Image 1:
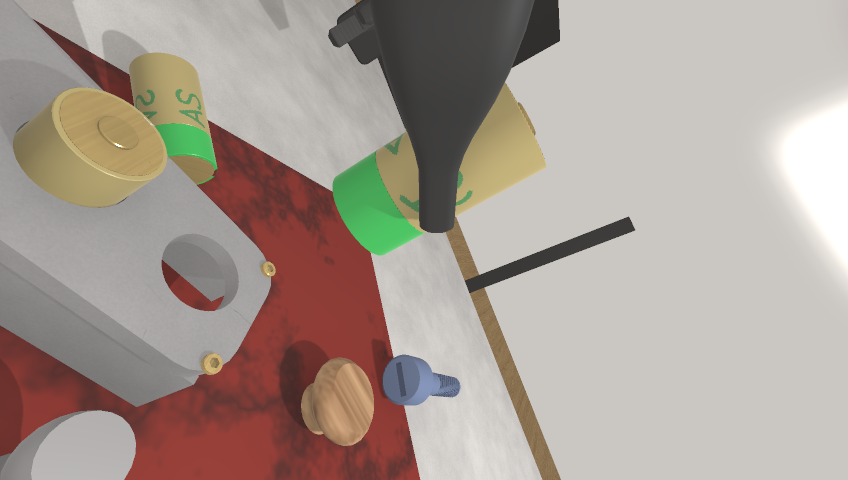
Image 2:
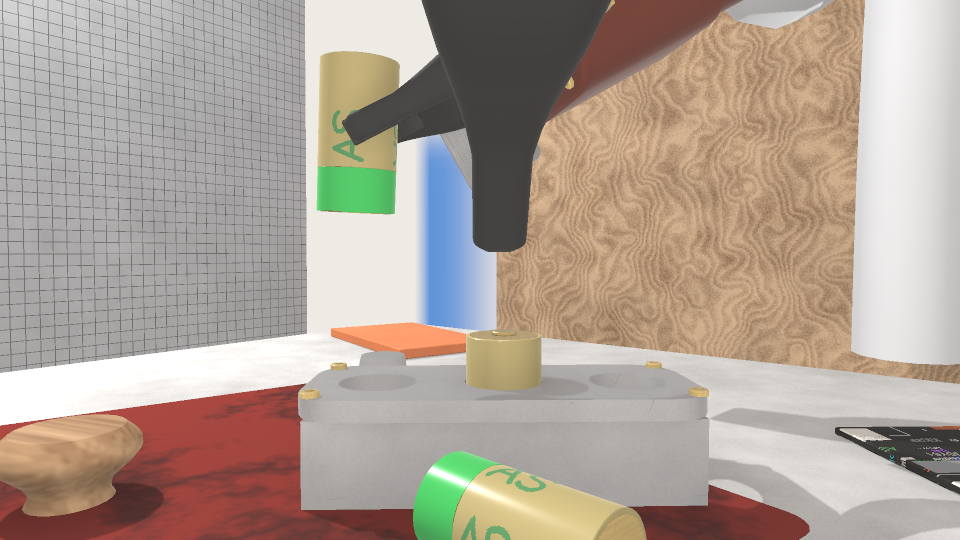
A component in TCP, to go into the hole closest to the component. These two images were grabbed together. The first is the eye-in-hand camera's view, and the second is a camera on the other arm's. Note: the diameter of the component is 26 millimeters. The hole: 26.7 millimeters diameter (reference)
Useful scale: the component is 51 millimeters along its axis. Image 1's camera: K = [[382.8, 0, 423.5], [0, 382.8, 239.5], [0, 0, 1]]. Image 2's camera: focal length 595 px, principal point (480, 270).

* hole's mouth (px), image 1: (203, 271)
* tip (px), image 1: (361, 215)
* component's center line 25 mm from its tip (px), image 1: (436, 171)
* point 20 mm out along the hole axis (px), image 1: (248, 248)
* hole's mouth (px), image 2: (378, 381)
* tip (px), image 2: (356, 212)
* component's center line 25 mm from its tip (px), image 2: (358, 137)
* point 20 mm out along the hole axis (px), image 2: (378, 323)
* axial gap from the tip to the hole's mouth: 58 mm
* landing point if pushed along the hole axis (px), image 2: (356, 382)
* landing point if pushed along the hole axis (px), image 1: (220, 285)

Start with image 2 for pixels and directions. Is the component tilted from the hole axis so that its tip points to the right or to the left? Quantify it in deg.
2° left

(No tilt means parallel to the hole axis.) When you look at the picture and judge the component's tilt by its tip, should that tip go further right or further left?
The tip should go further right.

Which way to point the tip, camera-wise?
Toward the camera.

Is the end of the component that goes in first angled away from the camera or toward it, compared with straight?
away
